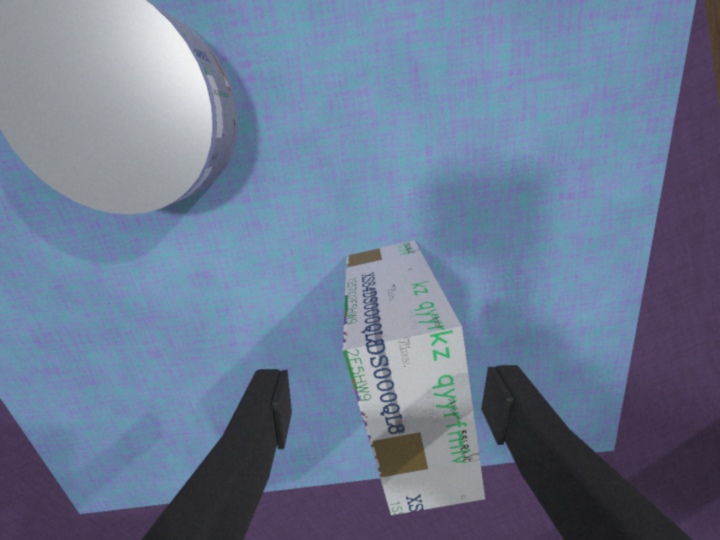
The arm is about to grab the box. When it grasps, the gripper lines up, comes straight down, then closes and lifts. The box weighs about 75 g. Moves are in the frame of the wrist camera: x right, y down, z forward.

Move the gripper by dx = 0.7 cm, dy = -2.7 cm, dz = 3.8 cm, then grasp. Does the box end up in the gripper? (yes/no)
yes
